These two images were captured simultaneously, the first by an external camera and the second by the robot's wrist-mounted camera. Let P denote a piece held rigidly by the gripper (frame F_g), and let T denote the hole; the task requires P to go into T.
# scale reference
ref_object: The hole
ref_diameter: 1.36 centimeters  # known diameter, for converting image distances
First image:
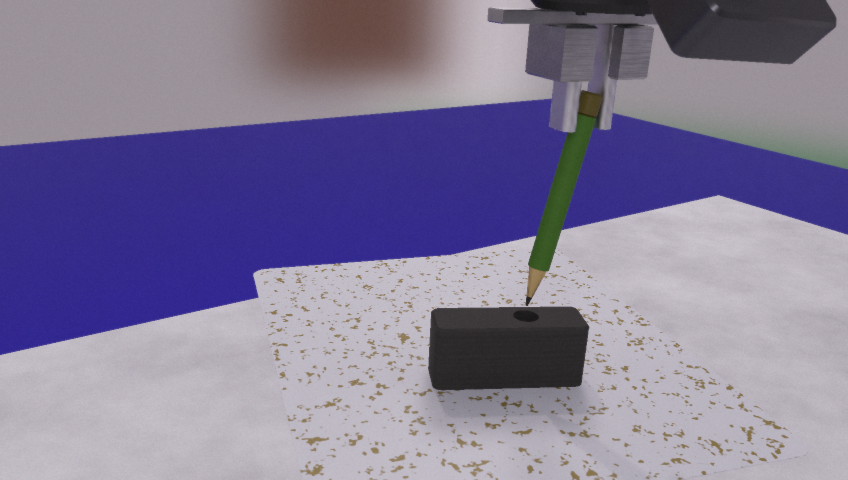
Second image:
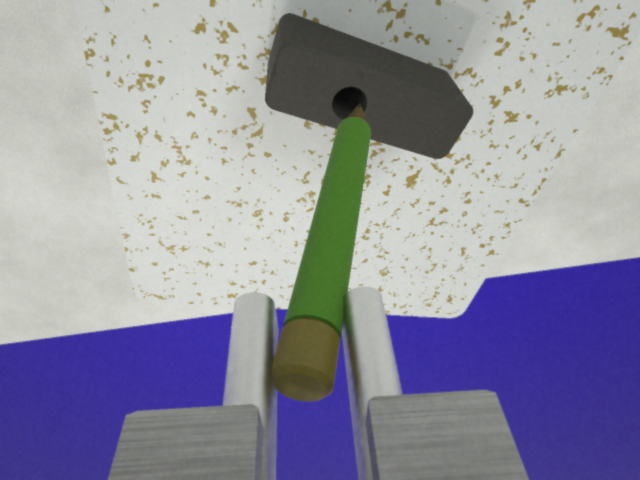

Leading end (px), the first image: [526, 305]
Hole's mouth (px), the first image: [525, 315]
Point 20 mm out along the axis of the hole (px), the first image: [529, 281]
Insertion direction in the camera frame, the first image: [-0.04, 0.94, 0.35]
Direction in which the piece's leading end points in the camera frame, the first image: [-0.24, 0.94, 0.26]
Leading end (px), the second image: [359, 104]
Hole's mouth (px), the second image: [349, 103]
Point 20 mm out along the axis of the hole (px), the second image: [355, 129]
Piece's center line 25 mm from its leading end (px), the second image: [352, 138]
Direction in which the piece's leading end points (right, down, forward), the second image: [0.16, -0.66, 0.73]
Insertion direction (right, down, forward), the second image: [-0.06, -0.68, 0.73]
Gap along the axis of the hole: 8.0 mm
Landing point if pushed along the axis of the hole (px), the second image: [357, 95]
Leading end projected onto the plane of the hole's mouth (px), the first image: [525, 319]

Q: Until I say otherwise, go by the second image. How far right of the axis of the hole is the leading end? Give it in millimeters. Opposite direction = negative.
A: 3.5

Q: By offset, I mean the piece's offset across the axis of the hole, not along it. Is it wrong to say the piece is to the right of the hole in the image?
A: No

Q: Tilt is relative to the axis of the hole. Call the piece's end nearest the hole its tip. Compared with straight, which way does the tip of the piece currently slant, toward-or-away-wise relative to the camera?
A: Away from the camera

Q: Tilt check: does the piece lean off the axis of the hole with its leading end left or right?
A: Right
